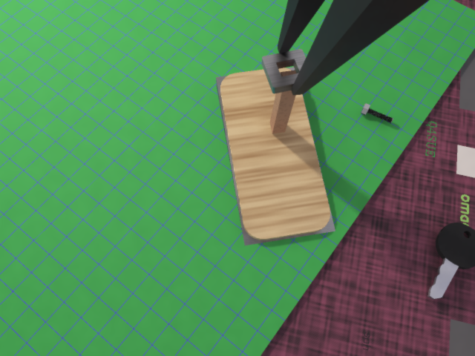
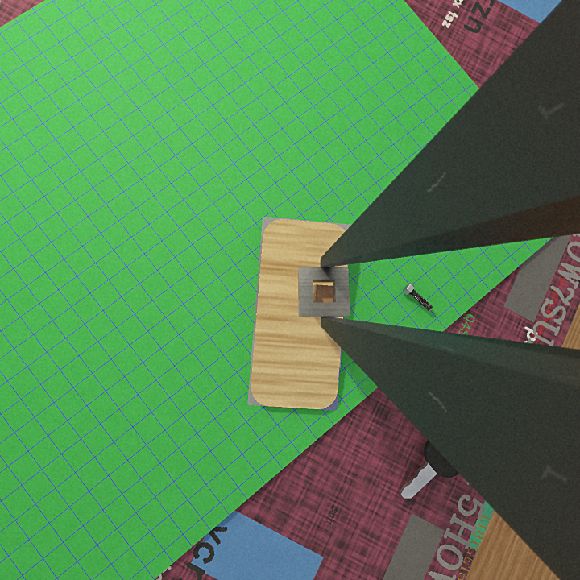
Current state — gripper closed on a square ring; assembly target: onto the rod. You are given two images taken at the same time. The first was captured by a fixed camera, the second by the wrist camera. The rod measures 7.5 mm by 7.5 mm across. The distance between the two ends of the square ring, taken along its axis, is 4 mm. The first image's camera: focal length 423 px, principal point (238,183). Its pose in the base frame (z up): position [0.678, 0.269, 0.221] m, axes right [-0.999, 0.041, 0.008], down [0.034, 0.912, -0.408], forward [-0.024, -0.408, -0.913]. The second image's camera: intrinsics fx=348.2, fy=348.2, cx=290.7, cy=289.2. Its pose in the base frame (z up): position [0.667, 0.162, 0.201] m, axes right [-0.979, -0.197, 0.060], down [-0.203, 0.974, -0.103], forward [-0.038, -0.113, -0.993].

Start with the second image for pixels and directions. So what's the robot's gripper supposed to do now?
Tilt the square ring's back end 10 degrees toward the bottom of the picture, pivoting on its leading end. Twist it 5 degrees clockwise, as seen from its back end. Shift the square ring 1.3 mm to the right and 0.6 mm toward the bottom of the picture. Then push it straight on.
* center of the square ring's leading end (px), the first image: (287,74)
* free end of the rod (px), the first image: (289,77)
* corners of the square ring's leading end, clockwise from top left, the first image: (261,63), (300,55), (314,85), (272,94)
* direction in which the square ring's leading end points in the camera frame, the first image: [0.02, 0.48, 0.88]
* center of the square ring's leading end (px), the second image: (322,293)
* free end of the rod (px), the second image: (325,294)
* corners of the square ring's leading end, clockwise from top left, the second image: (297,269), (345,269), (347,317), (298,317)
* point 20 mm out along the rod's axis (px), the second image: (333,294)
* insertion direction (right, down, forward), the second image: [-0.05, 0.01, 1.00]
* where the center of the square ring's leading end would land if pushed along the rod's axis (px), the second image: (321,293)
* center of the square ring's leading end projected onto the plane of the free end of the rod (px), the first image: (286,76)
